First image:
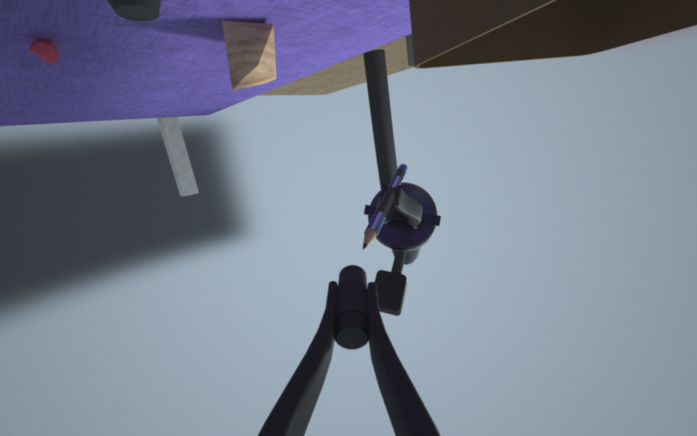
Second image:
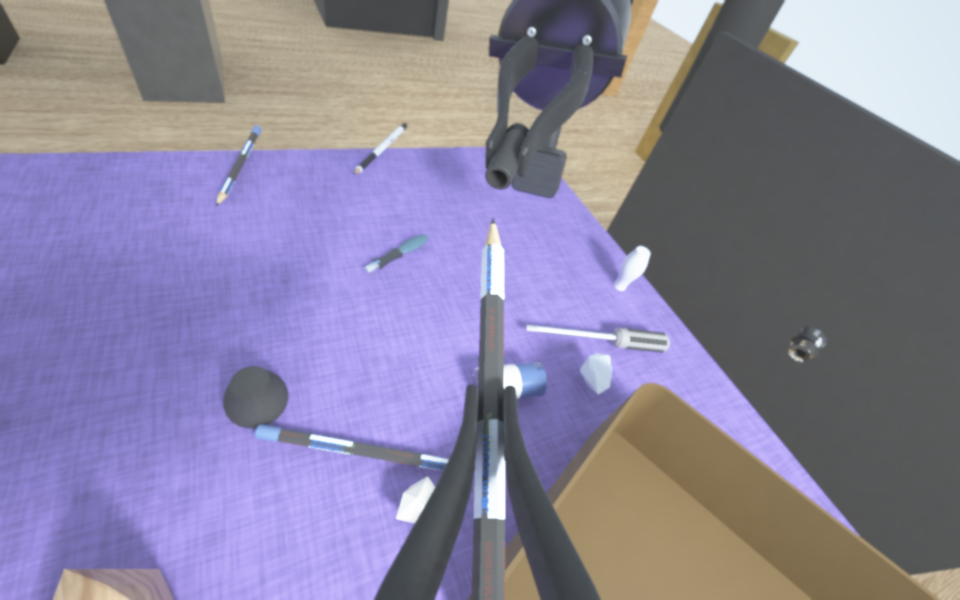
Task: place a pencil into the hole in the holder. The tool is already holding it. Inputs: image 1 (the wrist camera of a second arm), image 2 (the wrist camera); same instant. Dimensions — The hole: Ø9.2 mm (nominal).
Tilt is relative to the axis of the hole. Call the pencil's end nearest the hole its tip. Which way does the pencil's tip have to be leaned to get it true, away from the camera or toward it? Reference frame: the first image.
Toward
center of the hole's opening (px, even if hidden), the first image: [352, 276]
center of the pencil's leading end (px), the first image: [363, 248]
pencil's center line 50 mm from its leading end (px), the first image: [382, 209]
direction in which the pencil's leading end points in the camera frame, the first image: [-0.30, 0.45, -0.84]
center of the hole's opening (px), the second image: [497, 178]
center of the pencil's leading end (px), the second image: [493, 218]
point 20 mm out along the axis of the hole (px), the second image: [484, 206]
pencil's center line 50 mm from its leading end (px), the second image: [491, 324]
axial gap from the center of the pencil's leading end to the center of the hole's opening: 25.5 mm
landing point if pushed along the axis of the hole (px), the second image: [509, 181]
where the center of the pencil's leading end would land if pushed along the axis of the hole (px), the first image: [364, 275]
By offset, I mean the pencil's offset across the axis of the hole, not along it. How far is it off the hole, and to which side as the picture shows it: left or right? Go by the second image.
5.4 mm to the right
